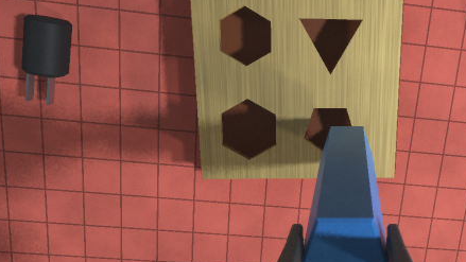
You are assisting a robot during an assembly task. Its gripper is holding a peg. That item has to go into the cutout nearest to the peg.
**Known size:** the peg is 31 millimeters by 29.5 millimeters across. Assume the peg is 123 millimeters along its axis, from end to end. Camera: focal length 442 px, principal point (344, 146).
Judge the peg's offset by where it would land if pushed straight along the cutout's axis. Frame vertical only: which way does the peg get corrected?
Toward the top
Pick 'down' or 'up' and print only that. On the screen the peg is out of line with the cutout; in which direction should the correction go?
up
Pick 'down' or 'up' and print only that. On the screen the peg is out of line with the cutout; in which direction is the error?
down
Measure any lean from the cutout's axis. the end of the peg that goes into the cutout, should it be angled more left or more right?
left
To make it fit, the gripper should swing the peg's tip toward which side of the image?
Left
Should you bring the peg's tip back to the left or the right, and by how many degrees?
The left, 5°
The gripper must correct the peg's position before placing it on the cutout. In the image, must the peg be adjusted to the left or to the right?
To the left
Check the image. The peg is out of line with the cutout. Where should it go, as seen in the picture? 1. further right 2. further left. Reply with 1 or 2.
2
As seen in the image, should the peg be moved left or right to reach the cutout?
Left
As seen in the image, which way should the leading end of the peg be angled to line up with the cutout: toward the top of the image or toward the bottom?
bottom
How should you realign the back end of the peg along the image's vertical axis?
Tilt it up
